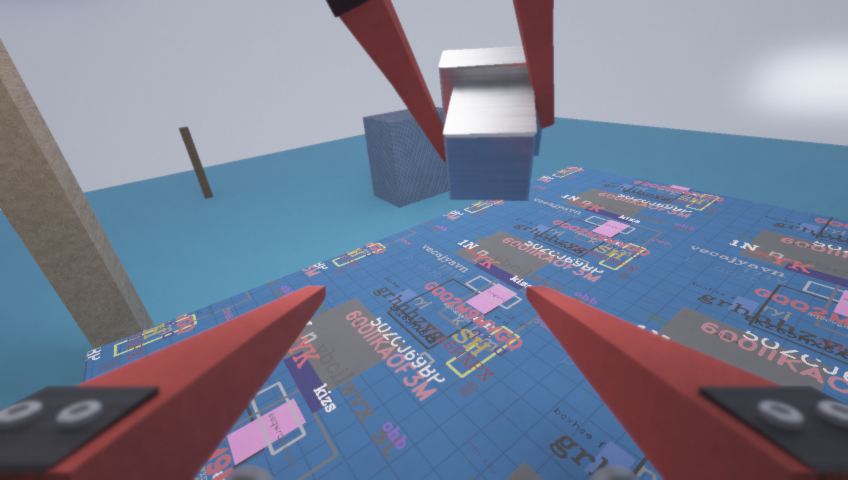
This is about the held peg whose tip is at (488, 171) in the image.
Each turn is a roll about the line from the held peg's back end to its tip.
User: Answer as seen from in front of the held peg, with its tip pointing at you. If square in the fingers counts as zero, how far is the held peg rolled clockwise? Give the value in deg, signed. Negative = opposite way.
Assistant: 16

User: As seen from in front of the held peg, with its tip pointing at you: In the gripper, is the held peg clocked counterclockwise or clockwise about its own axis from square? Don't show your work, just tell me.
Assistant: clockwise

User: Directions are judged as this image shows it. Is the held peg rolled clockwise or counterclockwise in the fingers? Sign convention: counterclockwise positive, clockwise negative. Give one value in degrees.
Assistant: -16
